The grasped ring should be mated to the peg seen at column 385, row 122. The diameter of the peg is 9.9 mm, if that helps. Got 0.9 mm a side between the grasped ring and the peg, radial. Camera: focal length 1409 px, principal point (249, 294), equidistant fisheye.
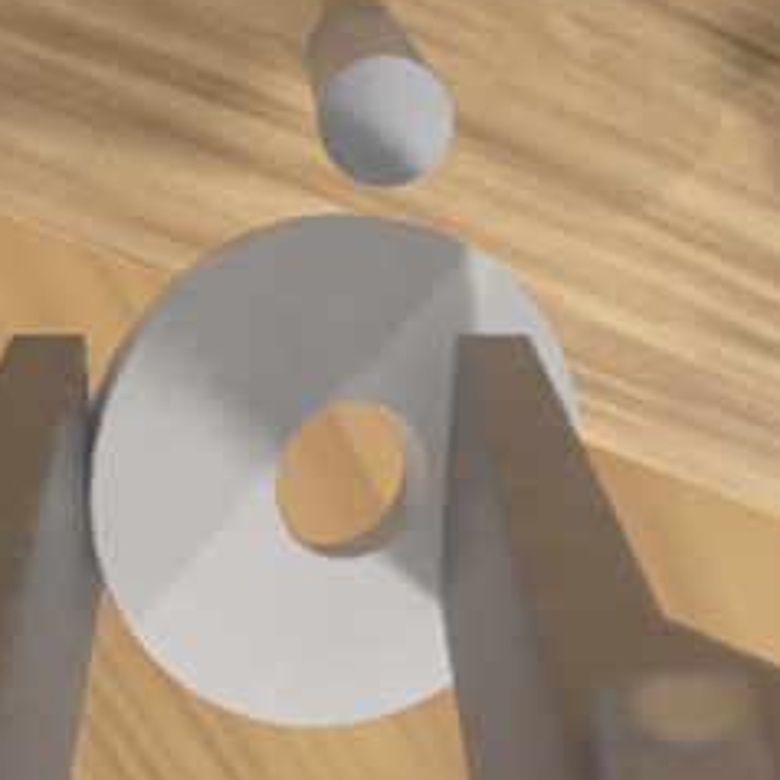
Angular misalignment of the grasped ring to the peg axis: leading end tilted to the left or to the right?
Left
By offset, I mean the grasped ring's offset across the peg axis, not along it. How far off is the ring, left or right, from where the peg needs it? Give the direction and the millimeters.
8.5 mm left
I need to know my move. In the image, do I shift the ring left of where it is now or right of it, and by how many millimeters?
Right of it, 8.5 mm
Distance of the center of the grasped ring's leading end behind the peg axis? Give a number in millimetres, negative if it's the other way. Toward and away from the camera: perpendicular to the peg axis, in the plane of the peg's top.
23.2
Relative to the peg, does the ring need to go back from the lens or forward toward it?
Forward toward the lens, 23.2 mm.
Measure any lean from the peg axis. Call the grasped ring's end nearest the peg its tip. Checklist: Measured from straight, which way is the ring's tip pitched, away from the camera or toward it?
The tip is pitched 8° away from the camera.
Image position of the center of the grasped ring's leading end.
(331, 468)
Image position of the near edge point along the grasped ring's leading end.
(271, 222)
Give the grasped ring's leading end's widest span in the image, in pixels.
505
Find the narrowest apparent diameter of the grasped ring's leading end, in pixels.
456
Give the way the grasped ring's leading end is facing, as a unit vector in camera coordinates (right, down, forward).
[-0.31, -0.11, 0.94]
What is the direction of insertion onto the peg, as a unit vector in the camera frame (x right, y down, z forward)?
[0.01, -0.32, 0.95]
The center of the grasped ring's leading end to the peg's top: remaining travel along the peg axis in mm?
Unclear from nearly end-on: about 0 to 11 mm. A side view would help.
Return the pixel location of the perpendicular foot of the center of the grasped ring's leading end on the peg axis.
(393, 143)
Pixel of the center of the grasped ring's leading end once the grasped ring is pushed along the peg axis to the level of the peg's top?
(327, 429)
